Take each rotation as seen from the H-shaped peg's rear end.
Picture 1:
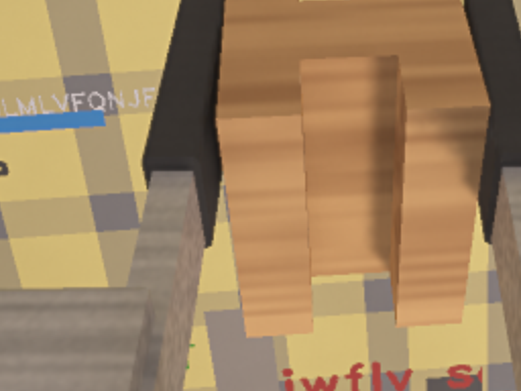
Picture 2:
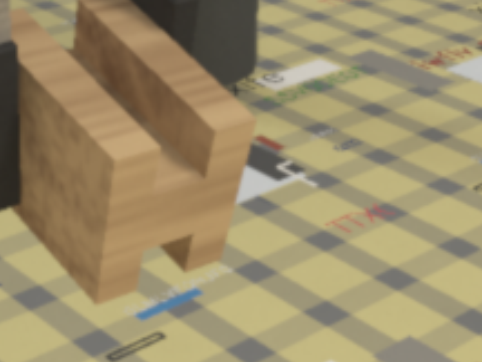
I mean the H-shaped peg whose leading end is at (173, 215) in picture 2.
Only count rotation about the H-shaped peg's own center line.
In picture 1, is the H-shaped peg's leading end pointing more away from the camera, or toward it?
Away
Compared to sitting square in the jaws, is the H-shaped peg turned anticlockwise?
Yes
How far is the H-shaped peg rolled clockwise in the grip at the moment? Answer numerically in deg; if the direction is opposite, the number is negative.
-3.3
